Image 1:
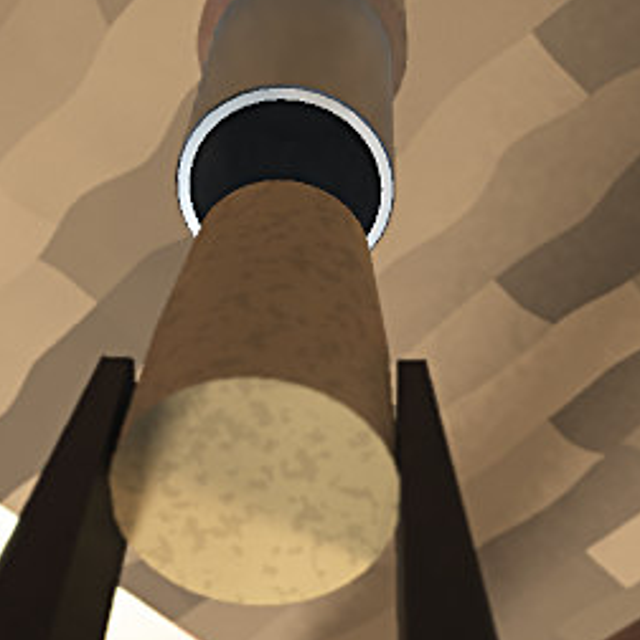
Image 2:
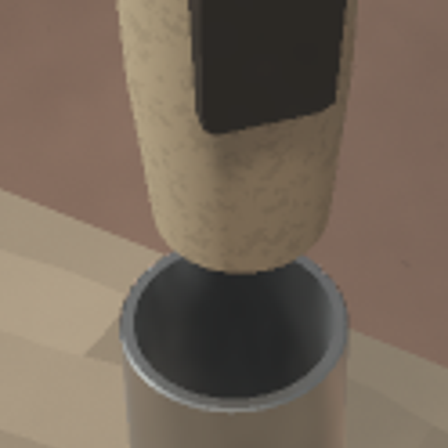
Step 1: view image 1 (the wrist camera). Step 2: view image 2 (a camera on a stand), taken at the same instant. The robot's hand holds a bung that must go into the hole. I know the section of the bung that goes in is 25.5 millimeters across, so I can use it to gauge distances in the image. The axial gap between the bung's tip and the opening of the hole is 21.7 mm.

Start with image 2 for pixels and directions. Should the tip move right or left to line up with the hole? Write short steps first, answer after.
Tip at [241, 206], hole at [234, 320]
Gap along the axis ≈ 21.7 mm
Pushed straight in, it lands at [244, 323]
Its miss has a component of 9.8 px right
Scale that way ≈ 7.81 px/mm
Offset = 9.8 / 7.81 = 1.3 mm
Answer: left

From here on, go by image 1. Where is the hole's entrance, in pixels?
[285, 191]

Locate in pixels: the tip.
[282, 262]

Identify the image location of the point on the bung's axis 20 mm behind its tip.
[272, 350]

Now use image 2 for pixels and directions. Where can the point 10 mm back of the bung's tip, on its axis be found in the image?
[240, 147]

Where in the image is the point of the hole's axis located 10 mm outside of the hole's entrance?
[232, 268]

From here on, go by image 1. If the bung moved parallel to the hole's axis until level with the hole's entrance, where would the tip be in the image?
[291, 184]

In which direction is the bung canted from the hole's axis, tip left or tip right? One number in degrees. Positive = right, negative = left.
0
